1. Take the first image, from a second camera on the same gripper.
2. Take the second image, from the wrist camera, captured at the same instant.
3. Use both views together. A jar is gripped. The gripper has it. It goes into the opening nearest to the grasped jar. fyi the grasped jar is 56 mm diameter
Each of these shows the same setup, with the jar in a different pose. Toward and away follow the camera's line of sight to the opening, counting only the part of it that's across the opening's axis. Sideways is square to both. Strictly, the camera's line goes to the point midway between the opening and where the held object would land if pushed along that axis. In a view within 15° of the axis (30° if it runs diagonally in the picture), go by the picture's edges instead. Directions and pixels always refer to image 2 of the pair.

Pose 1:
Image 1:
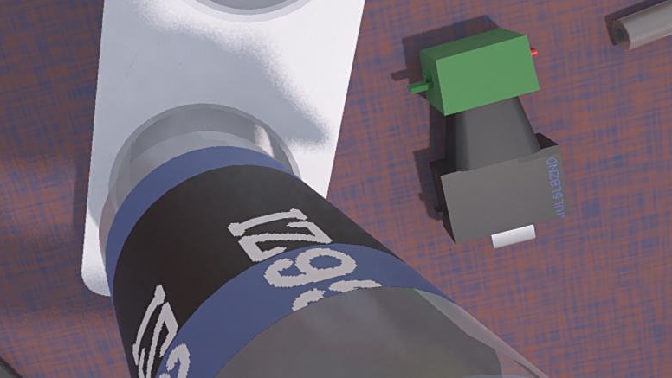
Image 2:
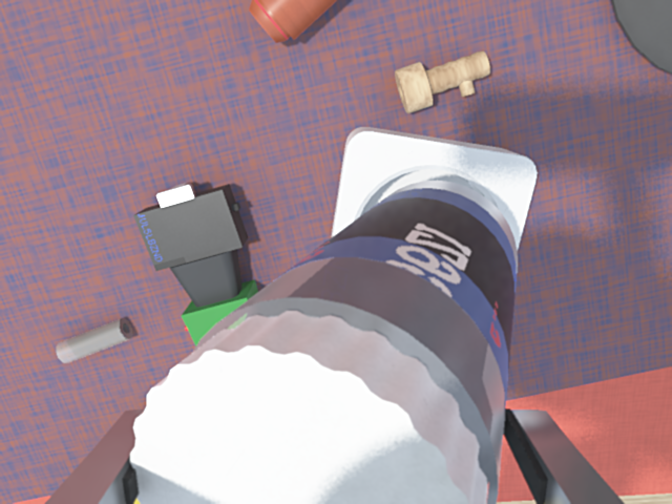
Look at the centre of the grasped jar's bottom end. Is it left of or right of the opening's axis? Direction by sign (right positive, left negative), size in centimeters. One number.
0.0

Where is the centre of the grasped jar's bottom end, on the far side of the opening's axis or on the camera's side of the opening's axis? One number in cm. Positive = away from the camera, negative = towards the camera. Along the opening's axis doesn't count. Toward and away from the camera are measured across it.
0.0

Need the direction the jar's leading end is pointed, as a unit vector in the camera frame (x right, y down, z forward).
[0.33, -0.28, 0.90]

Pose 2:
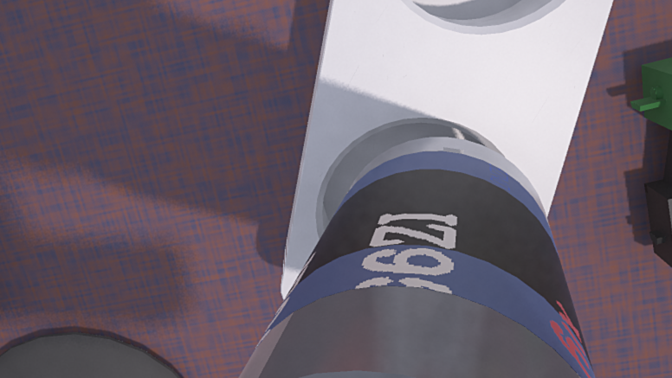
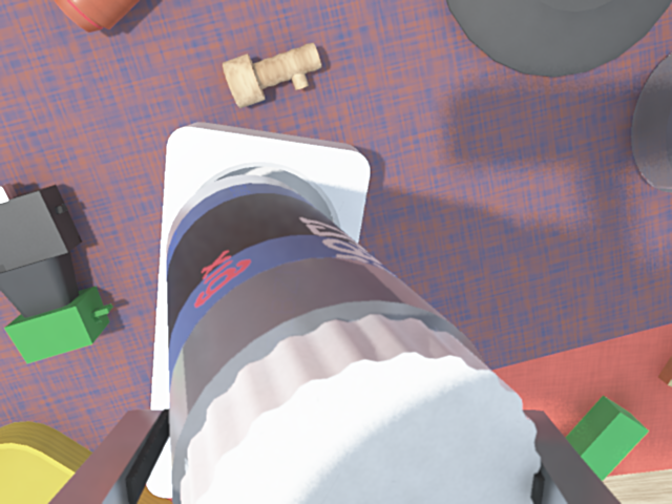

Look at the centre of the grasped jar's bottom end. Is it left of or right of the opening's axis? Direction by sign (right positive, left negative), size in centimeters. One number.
-0.5

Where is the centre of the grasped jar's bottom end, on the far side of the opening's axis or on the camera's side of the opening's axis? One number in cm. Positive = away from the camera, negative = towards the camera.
0.1

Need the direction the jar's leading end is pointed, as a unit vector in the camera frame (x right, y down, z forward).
[-0.31, -0.30, 0.90]

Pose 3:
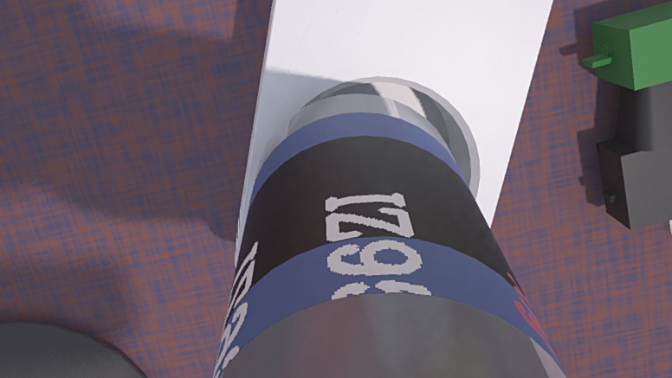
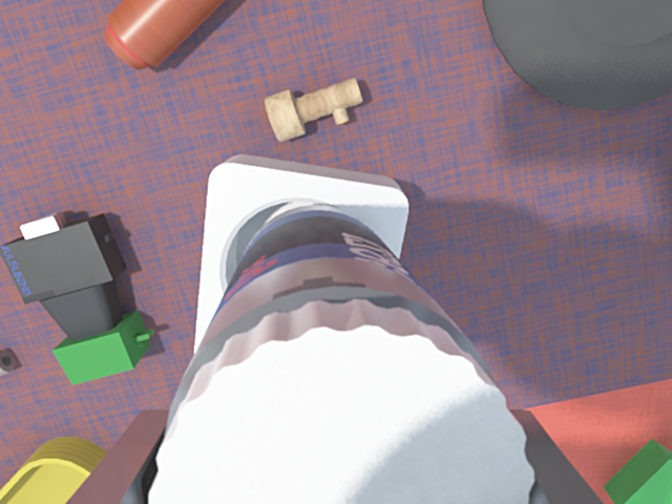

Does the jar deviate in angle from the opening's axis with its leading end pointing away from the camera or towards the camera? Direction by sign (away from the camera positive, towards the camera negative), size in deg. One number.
6

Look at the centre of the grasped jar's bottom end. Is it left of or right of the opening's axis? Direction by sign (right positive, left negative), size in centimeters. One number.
0.6

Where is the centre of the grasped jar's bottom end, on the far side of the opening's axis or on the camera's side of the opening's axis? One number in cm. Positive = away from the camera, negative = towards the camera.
-0.1

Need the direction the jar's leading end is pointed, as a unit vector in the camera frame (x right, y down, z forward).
[-0.08, -0.19, 0.98]
